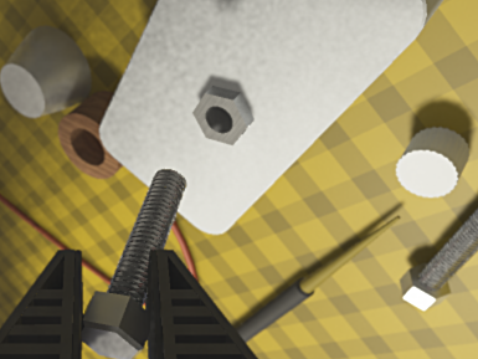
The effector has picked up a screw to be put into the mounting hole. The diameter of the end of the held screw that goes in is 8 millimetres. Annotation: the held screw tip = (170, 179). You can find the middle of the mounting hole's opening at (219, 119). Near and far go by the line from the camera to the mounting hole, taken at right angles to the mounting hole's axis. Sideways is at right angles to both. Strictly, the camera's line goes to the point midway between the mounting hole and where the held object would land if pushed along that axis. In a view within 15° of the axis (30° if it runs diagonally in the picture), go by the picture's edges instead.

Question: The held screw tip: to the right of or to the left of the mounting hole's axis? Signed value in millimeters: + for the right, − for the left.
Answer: 1.8

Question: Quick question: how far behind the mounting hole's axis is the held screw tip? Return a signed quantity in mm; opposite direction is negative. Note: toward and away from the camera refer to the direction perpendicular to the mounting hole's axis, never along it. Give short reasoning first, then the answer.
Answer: Tip at (170, 179), mounting hole at (219, 119)
Gap along the axis ≈ 31.7 mm
Pushed straight in, it lands at (235, 112)
Its miss has a component of 17.4 px toward the viewer
Scale that way ≈ 2.9 px/mm
Offset = 17.4 / 2.9 = 6.0 mm
Answer: -6.0

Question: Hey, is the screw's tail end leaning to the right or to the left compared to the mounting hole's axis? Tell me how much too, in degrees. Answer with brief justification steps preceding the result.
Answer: Tip at (170, 179)
30 mm back along its center line: (129, 286)
If it were straight, that would be at (91, 261)
The difference has a component of 44.4 px to the right
At about 4.95 px/mm, that's 44.4 / 4.95 = 9.0 mm
Its tail end leans asin(9.0 / 30) = 17° that way, so its tip points to the left
Answer: 17° right

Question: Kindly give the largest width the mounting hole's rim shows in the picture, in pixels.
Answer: 31

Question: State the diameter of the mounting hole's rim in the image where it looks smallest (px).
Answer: 23

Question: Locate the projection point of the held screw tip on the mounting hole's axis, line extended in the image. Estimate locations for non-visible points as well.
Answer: (153, 186)
